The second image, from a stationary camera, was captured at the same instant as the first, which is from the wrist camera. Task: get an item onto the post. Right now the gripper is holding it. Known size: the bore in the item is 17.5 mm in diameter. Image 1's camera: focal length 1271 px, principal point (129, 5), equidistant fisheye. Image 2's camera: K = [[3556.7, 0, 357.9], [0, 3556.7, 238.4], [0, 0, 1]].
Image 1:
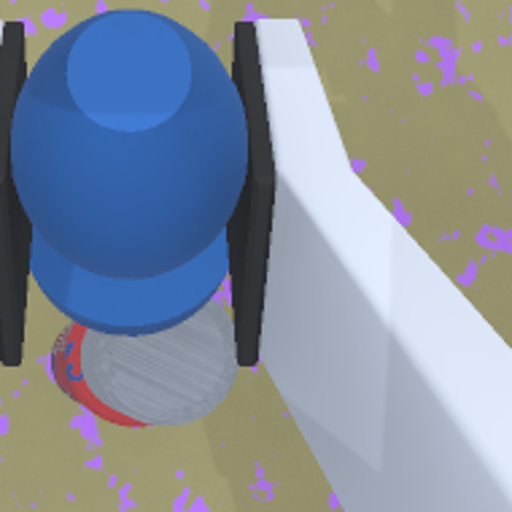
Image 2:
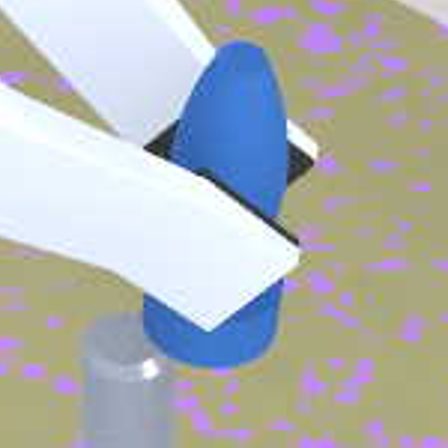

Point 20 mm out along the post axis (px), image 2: (126, 257)
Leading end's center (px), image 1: (129, 231)

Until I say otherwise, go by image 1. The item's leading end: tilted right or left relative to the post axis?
Right
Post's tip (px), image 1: (169, 353)
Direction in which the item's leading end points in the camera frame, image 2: [-0.12, 0.74, 0.66]
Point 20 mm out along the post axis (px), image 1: (192, 351)
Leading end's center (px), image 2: (209, 322)
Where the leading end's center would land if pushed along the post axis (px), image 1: (128, 232)
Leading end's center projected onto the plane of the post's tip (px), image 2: (209, 327)
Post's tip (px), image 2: (127, 338)

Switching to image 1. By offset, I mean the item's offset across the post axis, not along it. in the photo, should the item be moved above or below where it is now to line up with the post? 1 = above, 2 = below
2

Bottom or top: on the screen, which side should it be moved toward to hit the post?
bottom

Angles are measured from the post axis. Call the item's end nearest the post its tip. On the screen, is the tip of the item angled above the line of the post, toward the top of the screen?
No

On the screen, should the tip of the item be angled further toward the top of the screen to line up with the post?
Yes

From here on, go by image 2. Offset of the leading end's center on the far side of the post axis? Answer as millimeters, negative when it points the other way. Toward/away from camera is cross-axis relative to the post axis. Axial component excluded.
+3
